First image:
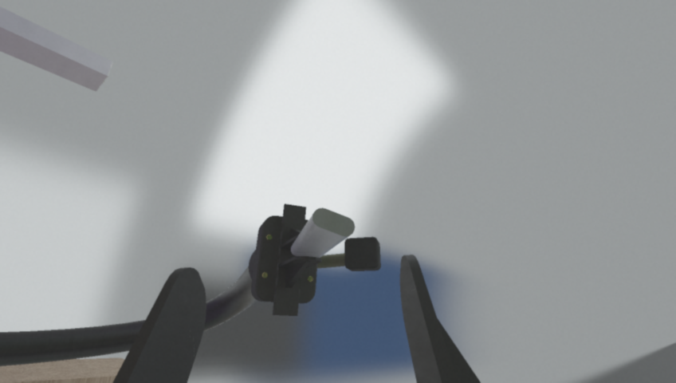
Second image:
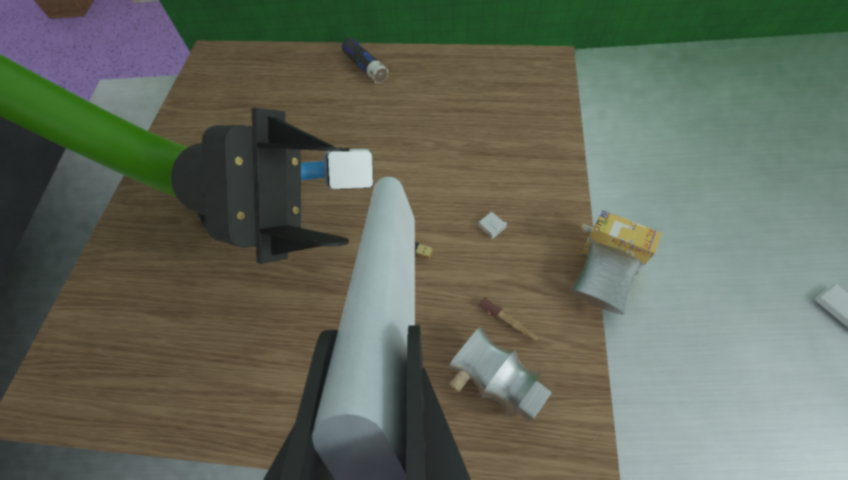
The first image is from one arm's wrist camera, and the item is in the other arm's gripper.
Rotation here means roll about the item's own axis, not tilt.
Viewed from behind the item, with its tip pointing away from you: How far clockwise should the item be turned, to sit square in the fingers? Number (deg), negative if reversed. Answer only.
15.5
